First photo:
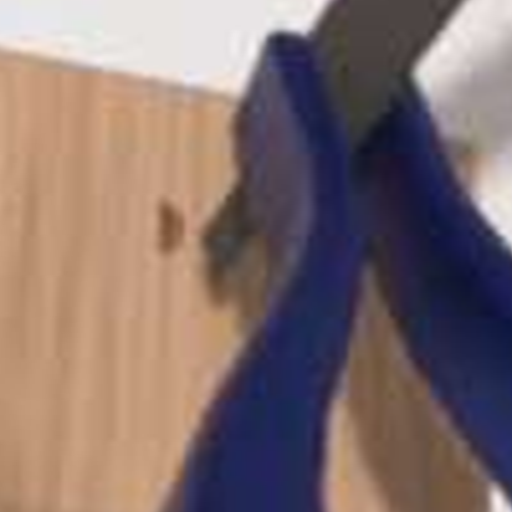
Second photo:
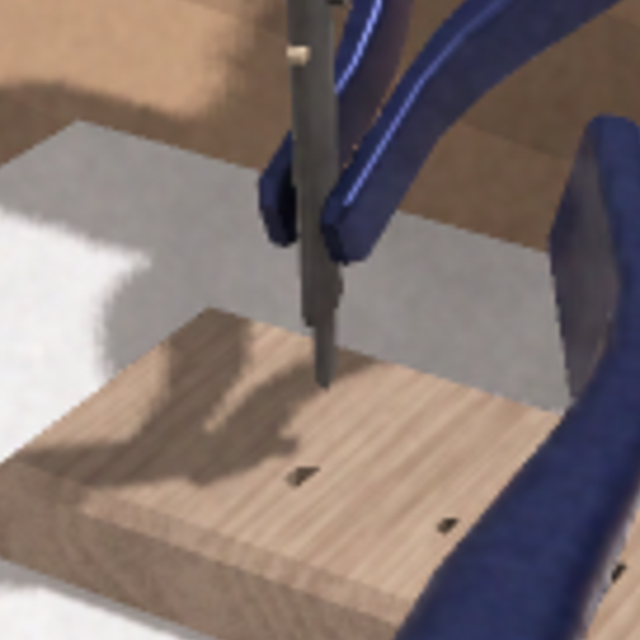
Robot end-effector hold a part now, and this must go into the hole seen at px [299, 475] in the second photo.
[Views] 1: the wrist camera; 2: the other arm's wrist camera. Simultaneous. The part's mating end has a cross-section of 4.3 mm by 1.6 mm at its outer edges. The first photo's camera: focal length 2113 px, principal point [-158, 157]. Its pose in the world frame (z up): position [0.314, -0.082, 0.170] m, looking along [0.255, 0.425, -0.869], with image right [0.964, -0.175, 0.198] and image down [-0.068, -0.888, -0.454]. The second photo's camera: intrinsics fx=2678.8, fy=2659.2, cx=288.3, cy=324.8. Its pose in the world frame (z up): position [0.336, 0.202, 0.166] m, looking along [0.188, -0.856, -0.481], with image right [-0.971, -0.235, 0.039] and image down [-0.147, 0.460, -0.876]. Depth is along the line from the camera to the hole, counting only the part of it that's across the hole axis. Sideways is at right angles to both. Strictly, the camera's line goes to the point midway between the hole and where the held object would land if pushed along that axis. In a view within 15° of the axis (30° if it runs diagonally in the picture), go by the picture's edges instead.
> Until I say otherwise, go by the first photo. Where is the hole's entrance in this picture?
[171, 228]
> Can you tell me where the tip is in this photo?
[216, 260]
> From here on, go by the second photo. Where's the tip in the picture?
[325, 376]
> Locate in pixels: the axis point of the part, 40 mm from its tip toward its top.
[310, 27]
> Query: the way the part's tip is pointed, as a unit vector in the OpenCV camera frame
[0.04, 0.81, 0.58]
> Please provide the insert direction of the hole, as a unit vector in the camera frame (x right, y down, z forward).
[-0.04, 0.88, 0.48]
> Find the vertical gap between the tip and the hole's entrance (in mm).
8.1 mm
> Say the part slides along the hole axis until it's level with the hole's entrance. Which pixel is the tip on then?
[322, 445]
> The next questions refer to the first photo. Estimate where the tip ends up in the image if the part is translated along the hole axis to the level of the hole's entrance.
[180, 301]
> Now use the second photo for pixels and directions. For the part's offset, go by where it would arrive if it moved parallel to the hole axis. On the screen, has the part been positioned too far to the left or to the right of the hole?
It has been positioned too far to the right.
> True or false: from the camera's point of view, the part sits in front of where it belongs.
False
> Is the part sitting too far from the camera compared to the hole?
Yes
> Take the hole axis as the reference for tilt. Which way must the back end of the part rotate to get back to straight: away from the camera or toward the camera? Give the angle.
Away from the camera, 6.8°
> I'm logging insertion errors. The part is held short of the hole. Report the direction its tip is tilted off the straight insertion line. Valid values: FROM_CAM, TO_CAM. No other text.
FROM_CAM
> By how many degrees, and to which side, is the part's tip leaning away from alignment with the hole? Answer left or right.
4.5 degrees, right
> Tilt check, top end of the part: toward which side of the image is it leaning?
Left
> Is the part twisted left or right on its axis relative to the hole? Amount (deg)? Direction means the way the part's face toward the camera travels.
Right, 16.8°
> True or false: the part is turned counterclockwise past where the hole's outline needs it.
True
